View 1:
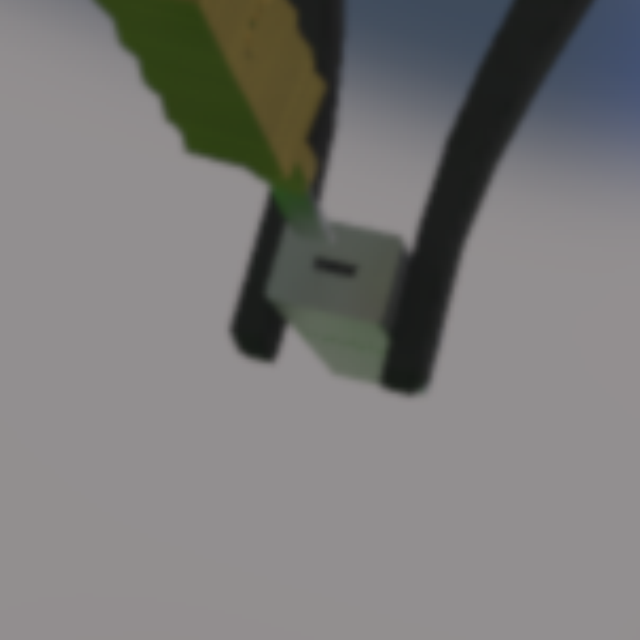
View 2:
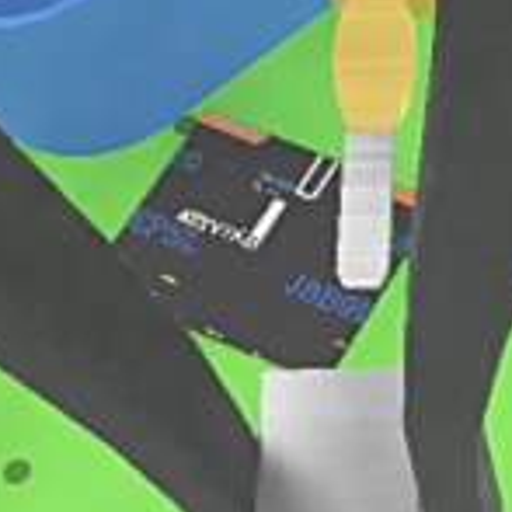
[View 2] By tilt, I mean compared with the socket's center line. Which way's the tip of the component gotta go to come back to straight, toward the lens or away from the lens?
Toward
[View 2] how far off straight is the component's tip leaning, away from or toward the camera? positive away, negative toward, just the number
+6.0°
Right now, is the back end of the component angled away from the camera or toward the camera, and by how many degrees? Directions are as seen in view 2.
Toward the camera, 6.0 degrees
